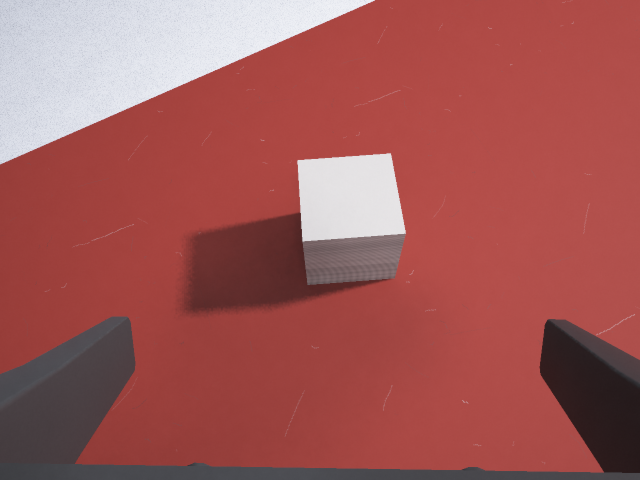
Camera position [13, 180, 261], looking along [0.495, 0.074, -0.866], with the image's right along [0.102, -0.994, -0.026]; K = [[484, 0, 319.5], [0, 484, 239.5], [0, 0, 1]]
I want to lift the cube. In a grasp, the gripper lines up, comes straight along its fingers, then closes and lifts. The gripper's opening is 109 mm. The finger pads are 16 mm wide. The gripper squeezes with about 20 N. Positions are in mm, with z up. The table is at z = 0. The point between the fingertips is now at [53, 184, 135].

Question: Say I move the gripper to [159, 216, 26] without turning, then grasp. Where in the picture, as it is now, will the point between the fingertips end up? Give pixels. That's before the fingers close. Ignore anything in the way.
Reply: [295, 220]

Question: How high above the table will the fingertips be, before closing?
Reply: 26 mm

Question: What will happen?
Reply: A finger hits the cube on the way in.

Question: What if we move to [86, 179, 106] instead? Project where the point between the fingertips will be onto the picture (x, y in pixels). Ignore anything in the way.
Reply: [355, 281]

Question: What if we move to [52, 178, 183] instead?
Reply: [364, 271]
